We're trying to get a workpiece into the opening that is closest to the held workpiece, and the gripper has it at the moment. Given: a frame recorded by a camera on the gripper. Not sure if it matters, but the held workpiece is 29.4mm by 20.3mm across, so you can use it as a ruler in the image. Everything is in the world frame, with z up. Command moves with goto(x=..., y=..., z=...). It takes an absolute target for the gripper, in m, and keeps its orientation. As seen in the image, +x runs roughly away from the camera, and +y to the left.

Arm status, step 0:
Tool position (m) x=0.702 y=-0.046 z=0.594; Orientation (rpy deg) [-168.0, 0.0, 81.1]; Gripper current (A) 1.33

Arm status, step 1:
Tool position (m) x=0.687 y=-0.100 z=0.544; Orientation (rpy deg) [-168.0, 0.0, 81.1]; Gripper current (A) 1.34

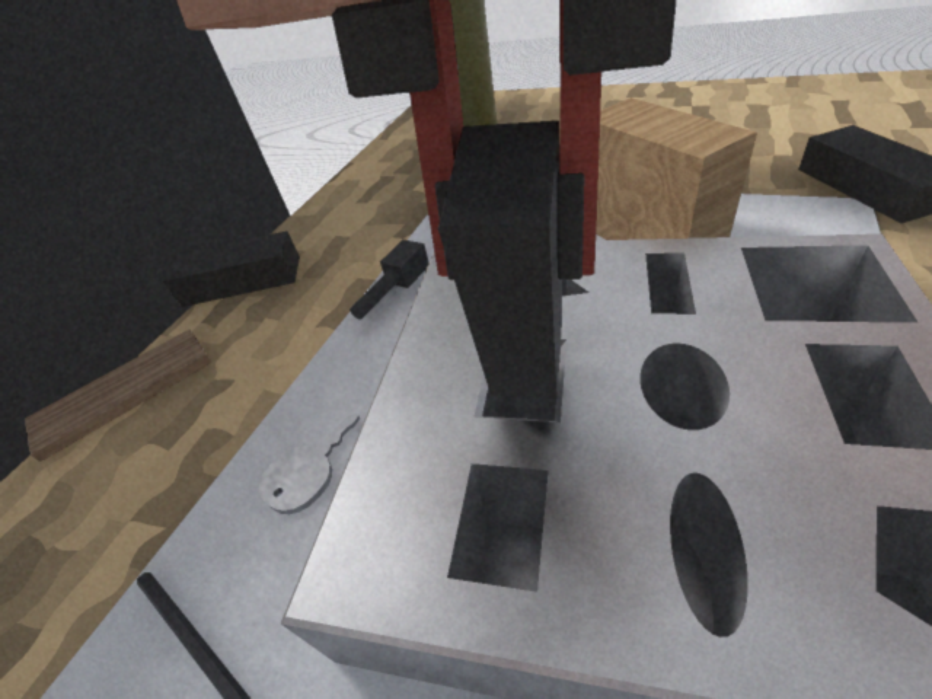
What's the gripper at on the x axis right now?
0.687 m
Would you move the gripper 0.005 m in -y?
goto(x=0.687, y=-0.105, z=0.544)
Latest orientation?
[-168.0, 0.0, 81.1]
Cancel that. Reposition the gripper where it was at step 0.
goto(x=0.702, y=-0.046, z=0.594)
